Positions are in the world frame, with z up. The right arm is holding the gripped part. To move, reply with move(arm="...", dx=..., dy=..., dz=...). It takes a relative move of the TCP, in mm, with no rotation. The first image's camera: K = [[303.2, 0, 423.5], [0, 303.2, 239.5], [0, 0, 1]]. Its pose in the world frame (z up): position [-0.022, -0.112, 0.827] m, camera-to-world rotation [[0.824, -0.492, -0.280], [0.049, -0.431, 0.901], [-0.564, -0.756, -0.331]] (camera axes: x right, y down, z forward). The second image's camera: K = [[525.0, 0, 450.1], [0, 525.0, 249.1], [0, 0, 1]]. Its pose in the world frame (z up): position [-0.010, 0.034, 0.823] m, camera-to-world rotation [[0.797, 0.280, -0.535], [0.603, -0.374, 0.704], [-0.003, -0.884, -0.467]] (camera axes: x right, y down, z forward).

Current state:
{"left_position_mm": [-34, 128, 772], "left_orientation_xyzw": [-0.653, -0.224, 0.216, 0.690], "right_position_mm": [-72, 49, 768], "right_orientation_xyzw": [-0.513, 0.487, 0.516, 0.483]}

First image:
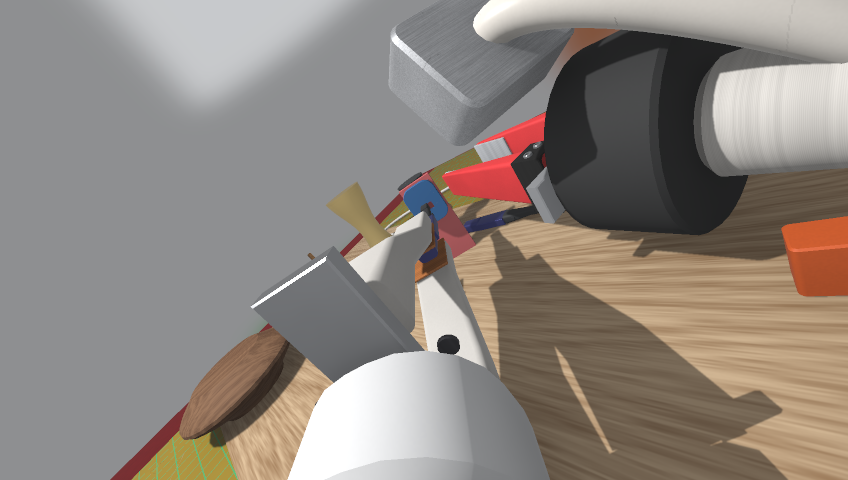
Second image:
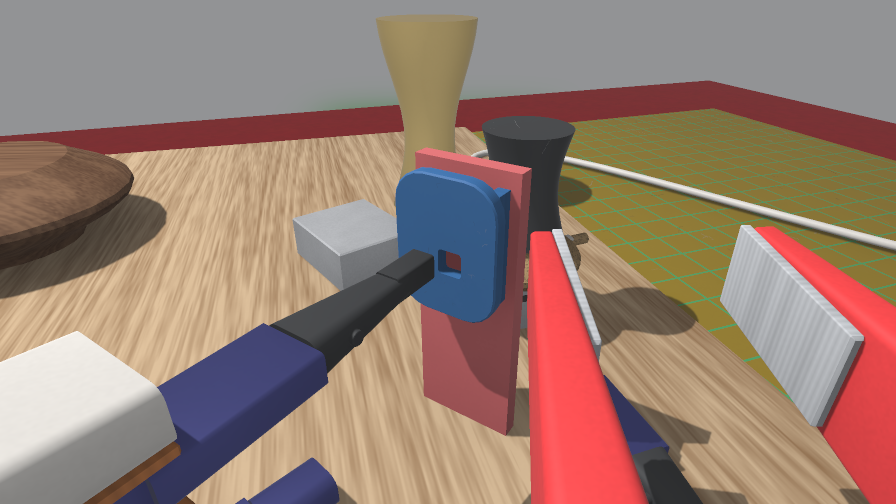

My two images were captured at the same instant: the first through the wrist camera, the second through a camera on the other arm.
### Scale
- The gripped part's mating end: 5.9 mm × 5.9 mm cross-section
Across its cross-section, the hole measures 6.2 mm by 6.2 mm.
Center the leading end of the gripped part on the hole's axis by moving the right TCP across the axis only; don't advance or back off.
move(arm="right", dx=2, dy=0, dz=-3)
